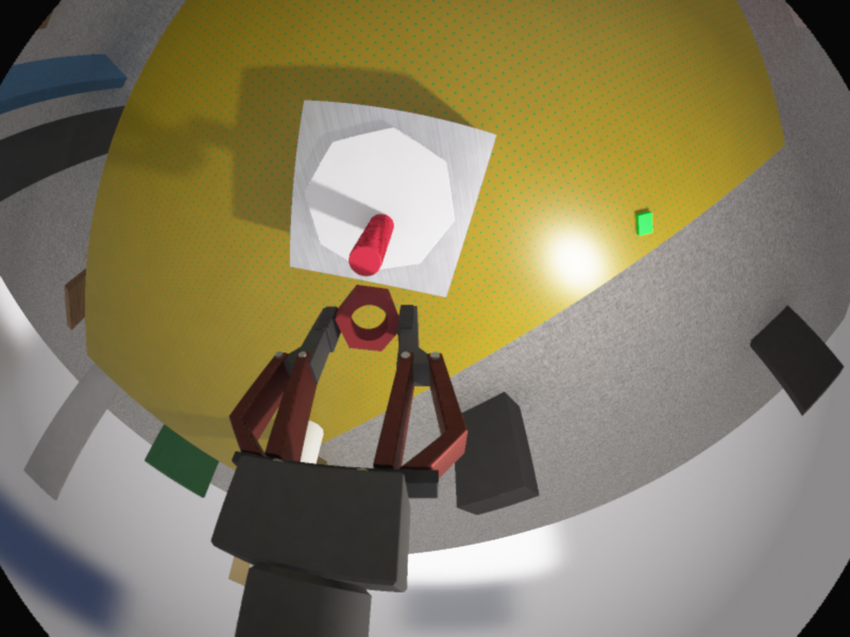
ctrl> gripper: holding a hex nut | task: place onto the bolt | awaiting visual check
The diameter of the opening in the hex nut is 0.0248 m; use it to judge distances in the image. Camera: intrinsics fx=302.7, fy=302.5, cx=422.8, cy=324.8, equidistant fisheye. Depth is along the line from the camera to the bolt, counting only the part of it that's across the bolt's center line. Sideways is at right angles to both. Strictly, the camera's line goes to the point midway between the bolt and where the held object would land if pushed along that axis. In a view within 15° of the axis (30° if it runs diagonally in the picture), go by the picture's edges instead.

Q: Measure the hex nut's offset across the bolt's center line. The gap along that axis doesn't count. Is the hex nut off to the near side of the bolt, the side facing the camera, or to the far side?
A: far
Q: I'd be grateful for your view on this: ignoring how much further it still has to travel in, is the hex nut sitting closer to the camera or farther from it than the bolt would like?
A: farther
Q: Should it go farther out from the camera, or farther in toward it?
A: Farther in toward the camera, 31 mm.
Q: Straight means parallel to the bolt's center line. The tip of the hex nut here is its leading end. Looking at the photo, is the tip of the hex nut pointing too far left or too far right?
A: It's pointing too far left.
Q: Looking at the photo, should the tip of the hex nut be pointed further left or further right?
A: It should be pointed further right.
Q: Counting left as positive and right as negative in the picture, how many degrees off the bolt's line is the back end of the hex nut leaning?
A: -6°
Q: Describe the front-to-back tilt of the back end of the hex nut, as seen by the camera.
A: Leaning toward the camera
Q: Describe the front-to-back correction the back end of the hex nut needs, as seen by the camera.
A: Leaning away from the camera
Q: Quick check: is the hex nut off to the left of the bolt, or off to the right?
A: It's off to the right.
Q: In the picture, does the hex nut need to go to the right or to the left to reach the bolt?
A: It needs to go to the left.
